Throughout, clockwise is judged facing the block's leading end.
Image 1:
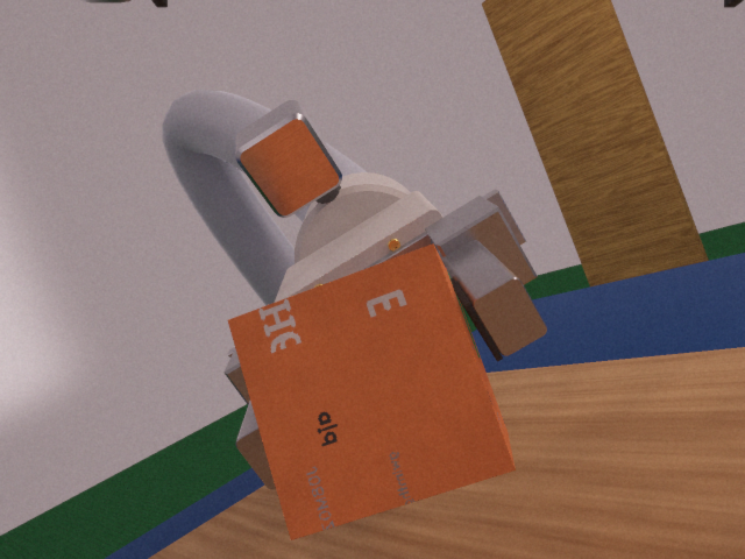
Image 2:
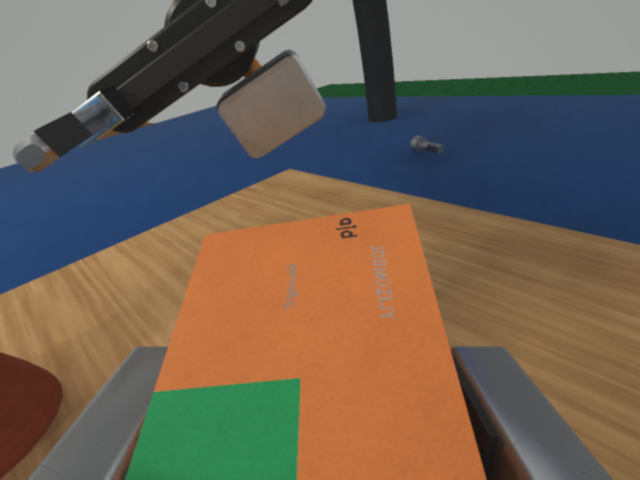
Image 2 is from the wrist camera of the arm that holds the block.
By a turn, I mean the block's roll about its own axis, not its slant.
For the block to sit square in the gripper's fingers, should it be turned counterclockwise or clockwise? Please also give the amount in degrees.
Counterclockwise, 11.0°
